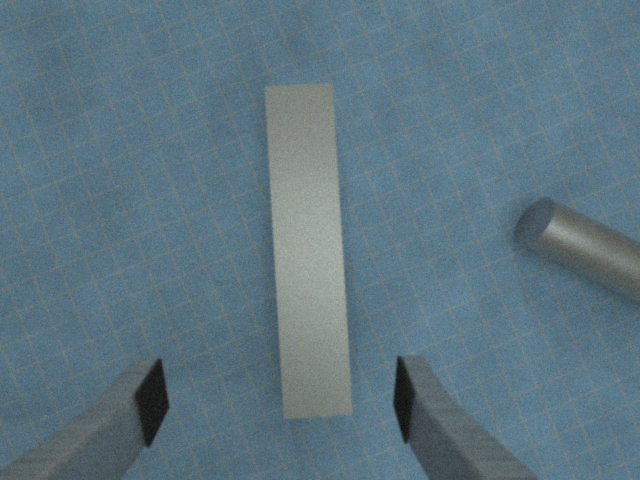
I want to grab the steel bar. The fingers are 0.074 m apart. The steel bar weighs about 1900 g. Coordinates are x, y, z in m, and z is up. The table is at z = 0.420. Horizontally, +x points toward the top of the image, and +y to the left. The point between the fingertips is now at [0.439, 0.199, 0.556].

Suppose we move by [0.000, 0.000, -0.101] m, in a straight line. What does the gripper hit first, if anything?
Nothing

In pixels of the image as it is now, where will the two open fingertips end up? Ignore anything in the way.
[235, 318] and [355, 317]

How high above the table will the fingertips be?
0.035 m
